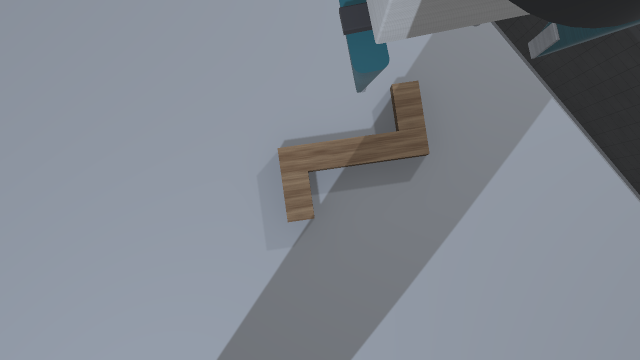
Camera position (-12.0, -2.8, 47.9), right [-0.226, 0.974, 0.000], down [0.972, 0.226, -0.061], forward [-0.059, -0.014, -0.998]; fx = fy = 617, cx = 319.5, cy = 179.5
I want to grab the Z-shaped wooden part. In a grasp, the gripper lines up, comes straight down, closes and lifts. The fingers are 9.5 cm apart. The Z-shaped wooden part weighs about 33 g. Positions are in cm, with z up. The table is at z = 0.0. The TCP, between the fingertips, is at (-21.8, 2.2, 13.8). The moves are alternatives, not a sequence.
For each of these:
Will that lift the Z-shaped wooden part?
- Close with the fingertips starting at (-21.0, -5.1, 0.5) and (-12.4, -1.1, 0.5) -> Yes.
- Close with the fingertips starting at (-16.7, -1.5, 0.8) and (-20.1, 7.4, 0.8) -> No.
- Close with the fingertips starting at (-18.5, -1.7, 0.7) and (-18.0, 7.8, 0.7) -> No.
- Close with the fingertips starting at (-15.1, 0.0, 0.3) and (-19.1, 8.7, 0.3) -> No.
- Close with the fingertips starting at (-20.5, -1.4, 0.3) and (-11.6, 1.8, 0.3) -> Yes.
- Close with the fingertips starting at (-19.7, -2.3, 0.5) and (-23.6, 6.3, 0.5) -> Yes.
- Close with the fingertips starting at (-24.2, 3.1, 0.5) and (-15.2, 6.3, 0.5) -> No.
